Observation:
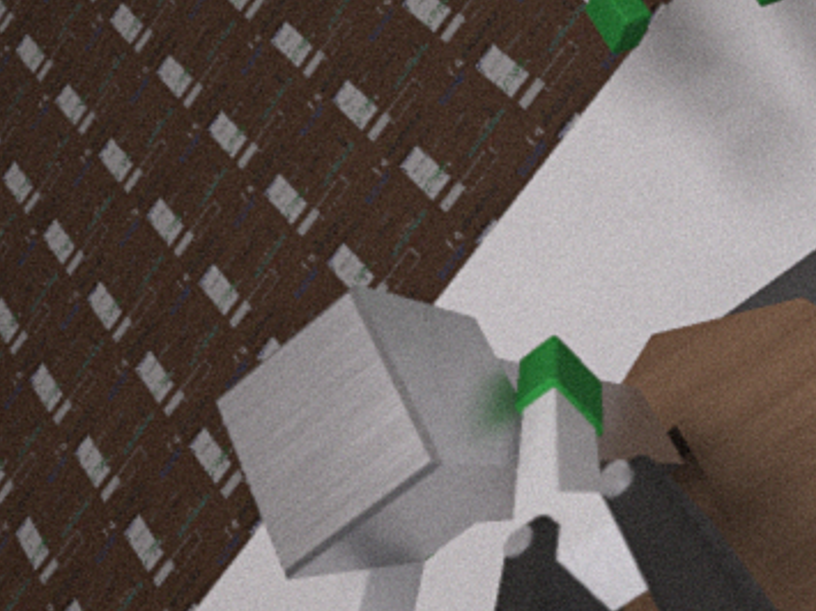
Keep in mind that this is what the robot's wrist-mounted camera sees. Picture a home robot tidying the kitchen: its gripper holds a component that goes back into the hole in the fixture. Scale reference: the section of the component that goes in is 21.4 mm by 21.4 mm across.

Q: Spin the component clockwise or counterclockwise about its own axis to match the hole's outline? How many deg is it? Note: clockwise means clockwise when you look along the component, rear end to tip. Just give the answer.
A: 0°
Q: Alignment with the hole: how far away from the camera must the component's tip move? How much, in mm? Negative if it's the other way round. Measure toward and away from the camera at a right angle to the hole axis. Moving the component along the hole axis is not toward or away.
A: 1.1
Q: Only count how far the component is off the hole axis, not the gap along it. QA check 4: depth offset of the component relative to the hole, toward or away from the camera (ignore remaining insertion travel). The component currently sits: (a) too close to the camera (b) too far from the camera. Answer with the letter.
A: a
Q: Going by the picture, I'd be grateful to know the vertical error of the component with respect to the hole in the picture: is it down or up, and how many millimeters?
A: Up, 9.7 mm
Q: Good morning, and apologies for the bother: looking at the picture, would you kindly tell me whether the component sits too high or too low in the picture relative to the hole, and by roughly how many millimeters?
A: Too high, by 9.7 mm
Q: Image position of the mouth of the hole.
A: (663, 489)
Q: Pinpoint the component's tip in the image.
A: (628, 449)
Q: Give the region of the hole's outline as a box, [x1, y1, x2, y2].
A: [605, 425, 725, 554]
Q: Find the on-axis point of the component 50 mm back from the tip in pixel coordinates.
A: (530, 443)
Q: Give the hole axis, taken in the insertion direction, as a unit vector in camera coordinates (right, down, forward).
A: [0.43, 0.18, 0.88]
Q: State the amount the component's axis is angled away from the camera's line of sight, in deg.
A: 23°
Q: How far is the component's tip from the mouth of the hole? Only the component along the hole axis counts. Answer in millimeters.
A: 26.4 mm
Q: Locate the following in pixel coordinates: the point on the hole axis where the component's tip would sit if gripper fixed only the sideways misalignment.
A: (624, 490)
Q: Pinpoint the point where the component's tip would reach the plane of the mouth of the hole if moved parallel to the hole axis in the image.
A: (667, 452)
